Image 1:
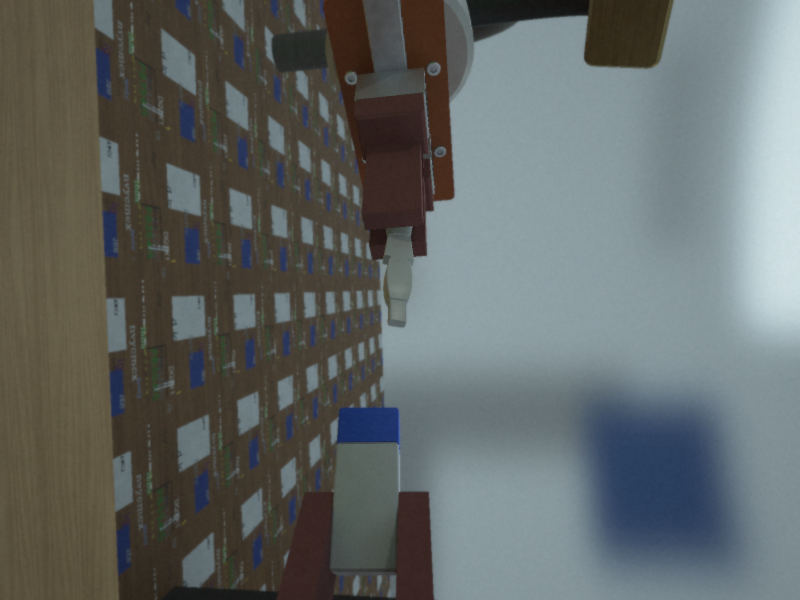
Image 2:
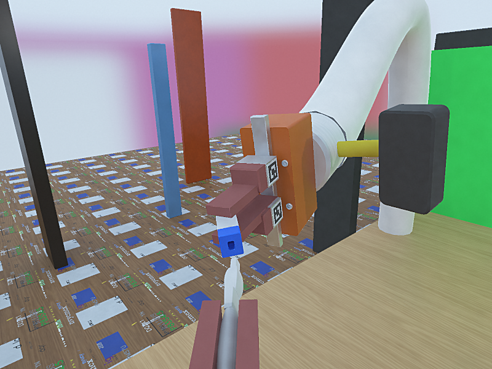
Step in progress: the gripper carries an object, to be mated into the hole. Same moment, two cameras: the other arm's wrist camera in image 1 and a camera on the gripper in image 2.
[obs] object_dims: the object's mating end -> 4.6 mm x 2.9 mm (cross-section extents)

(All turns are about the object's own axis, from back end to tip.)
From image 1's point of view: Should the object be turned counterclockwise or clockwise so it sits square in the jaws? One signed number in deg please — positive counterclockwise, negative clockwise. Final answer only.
19
